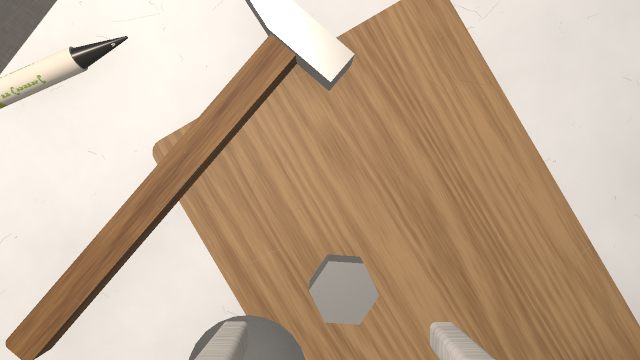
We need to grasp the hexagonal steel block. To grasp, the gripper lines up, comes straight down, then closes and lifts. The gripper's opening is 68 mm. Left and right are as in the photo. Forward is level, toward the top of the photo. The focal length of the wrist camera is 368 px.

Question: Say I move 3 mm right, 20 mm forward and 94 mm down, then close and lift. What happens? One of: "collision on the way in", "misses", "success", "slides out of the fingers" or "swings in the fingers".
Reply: misses

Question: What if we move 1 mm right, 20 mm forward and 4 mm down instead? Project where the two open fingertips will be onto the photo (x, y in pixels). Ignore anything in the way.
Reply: [253, 279] and [429, 279]

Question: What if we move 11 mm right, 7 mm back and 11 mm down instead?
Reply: [279, 341] and [447, 342]
